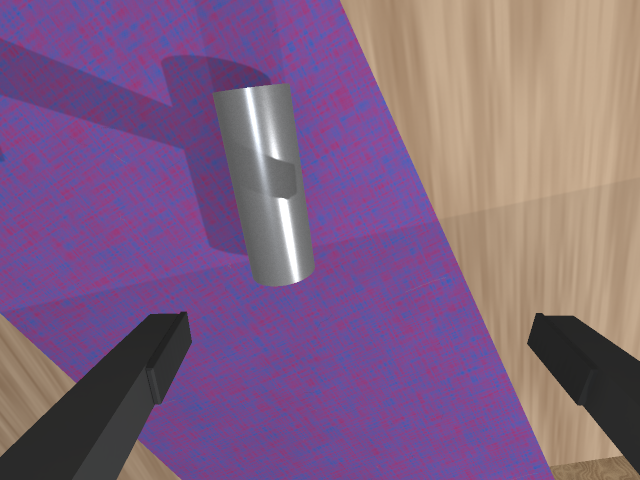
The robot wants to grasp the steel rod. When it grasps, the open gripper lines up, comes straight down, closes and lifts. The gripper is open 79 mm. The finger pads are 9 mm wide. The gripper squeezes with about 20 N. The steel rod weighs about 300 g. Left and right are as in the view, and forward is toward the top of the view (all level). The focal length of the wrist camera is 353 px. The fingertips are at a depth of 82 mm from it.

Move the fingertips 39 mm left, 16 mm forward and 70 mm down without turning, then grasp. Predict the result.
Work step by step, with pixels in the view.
Open fingertips: (145, 185) and (345, 186)
Their height above the table: 9 mm
Way in: clear.
The fingers overlap it by 18 mm from their tips.
Width at the pads: 26 mm
Once gripped, the pads press on it head-on.
Weight: about 300 g
Center of mass: (269, 188), 0 mm horizontally from the middle of where it's gripped
The pads can hold that.
Answer: It's held firmly, and lifts cleanly.
